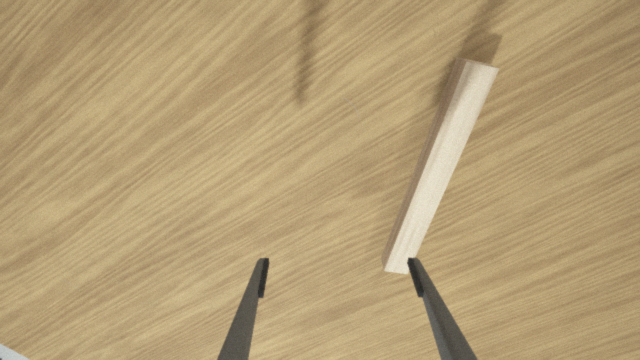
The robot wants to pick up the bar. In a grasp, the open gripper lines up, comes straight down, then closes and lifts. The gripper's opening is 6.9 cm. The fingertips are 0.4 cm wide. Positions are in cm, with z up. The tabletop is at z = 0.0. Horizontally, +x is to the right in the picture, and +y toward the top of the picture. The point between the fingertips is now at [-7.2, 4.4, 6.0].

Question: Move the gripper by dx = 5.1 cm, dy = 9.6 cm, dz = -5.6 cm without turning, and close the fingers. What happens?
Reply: The fingers miss it, and close on air.
